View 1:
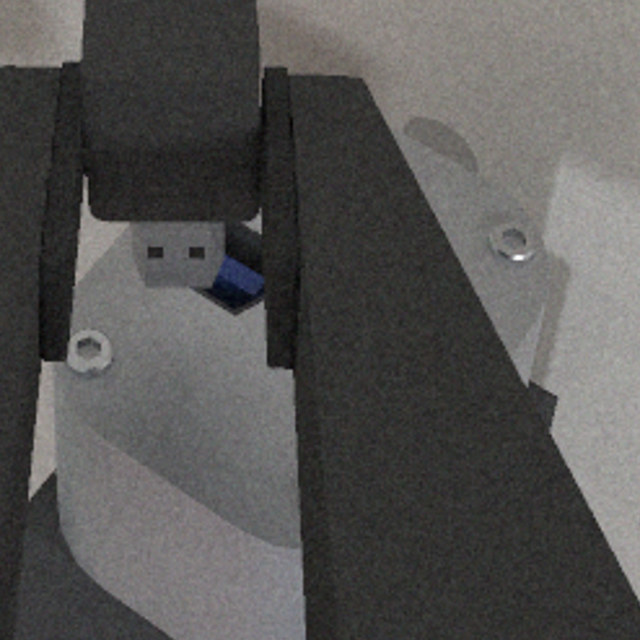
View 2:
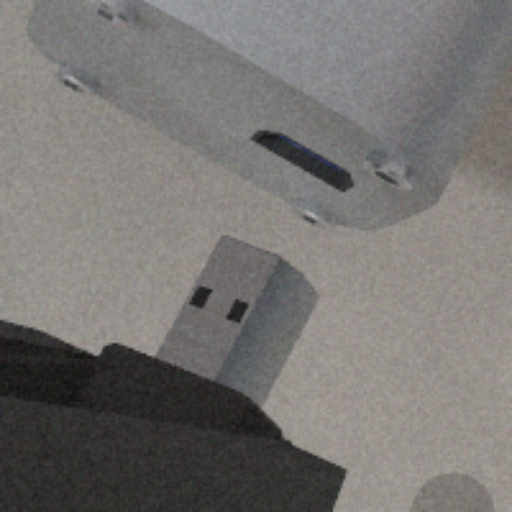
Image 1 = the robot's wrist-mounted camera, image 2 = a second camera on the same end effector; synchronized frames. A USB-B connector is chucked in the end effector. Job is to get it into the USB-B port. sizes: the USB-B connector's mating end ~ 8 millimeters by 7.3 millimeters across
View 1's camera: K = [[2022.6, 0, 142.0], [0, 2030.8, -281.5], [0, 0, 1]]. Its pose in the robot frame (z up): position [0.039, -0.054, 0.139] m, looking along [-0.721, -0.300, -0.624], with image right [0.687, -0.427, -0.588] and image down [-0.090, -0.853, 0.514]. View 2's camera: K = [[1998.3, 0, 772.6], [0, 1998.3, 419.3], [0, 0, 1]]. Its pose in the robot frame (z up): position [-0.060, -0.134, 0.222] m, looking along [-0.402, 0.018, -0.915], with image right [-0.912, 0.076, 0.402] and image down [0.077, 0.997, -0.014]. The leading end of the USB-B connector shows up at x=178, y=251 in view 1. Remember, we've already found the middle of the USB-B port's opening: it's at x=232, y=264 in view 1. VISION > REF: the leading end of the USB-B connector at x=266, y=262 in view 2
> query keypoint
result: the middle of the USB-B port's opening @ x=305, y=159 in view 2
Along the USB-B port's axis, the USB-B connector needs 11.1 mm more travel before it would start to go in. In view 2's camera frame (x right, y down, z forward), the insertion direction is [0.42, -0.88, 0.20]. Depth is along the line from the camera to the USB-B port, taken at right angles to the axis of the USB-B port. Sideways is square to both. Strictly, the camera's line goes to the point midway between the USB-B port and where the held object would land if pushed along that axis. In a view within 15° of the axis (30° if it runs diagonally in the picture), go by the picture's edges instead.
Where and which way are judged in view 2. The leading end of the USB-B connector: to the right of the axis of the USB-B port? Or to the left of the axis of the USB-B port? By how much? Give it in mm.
Right, 1 mm
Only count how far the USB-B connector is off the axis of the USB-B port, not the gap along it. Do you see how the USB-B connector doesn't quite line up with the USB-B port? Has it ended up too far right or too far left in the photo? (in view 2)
It's ended up too far right.
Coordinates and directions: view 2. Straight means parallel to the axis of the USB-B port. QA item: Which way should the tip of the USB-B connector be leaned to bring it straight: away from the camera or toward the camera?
The tip should be leaned 4° toward the camera.
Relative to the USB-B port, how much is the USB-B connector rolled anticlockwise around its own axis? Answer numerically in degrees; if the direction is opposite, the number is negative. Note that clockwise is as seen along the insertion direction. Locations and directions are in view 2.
34
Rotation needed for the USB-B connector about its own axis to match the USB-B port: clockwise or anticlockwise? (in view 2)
Clockwise
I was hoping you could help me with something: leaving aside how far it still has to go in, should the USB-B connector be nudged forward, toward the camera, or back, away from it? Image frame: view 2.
back
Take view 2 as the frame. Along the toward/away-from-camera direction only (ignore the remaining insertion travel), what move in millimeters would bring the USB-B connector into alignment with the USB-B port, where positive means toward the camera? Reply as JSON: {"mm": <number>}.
{"mm": -8}
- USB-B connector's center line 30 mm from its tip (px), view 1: x=169, y=37
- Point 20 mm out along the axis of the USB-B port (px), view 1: x=240, y=126
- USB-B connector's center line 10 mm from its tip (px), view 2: x=210, y=366
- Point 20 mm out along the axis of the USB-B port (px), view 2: x=197, y=356
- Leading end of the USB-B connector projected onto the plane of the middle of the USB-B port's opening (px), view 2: x=328, y=148
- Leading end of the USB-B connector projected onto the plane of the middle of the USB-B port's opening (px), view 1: x=176, y=325
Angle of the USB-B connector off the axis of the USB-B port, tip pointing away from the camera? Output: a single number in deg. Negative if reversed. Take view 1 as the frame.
4
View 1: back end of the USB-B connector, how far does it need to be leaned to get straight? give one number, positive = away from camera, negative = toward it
+4°
